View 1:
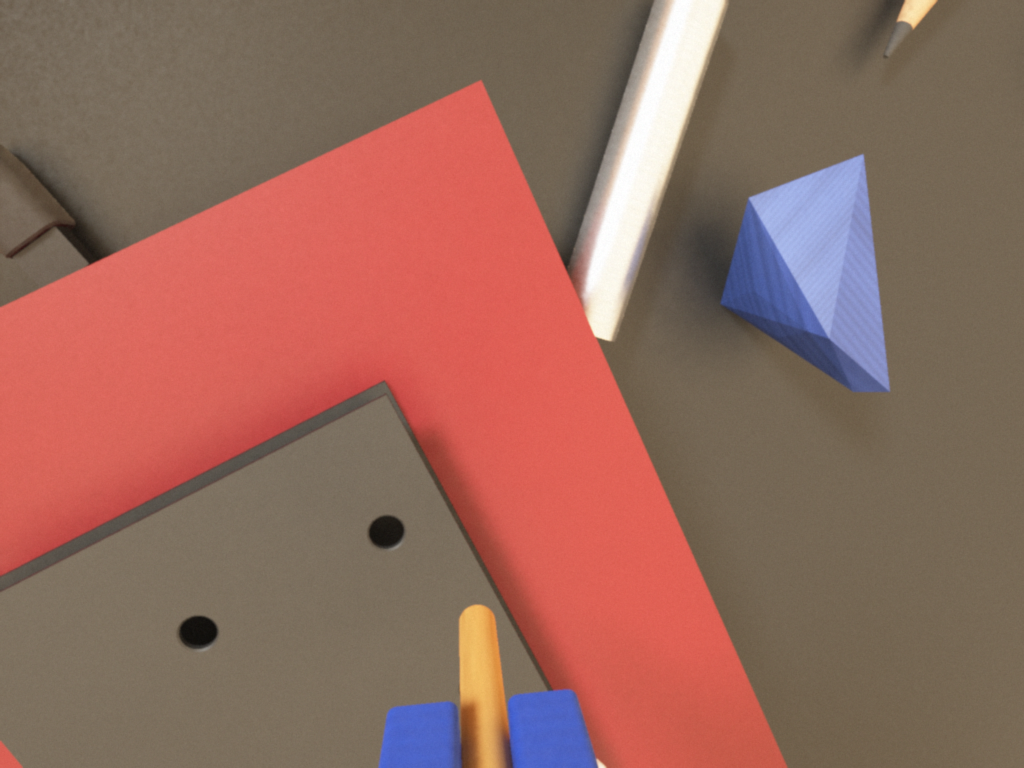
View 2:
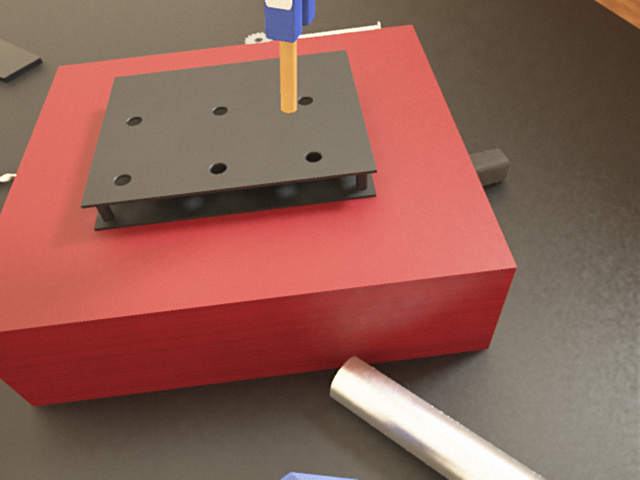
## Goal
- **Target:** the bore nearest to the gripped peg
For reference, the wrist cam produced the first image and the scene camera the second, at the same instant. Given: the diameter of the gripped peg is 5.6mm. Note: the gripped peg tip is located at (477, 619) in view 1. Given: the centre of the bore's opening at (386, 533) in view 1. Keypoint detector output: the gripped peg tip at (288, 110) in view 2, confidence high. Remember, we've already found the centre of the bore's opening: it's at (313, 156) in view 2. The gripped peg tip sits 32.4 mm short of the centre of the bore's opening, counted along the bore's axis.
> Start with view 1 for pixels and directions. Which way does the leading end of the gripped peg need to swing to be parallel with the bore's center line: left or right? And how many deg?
6° left
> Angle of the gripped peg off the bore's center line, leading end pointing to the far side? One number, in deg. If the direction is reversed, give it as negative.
4
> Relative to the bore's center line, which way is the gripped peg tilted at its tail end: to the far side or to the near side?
near side
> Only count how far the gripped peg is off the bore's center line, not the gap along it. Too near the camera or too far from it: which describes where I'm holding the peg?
Too far from it.
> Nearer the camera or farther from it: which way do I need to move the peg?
Nearer the camera.
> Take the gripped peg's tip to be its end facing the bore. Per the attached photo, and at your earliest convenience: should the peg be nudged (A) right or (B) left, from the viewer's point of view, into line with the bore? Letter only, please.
B
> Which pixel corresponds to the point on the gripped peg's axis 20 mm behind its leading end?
(482, 692)
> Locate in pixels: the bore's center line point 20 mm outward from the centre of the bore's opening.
(389, 579)
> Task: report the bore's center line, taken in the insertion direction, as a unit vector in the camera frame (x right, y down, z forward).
[-0.20, -0.19, 0.96]
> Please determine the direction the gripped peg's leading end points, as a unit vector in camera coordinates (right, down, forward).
[-0.08, -0.13, 0.99]
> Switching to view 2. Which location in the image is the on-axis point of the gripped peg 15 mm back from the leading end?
(288, 72)
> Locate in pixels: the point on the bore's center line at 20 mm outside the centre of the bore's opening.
(309, 117)
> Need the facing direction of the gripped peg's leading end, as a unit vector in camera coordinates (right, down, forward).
[-0.03, 0.71, 0.70]
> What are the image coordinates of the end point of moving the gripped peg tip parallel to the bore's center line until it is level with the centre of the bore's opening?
(297, 176)
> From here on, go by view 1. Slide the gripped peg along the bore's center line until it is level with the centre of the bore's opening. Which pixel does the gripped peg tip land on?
(453, 537)
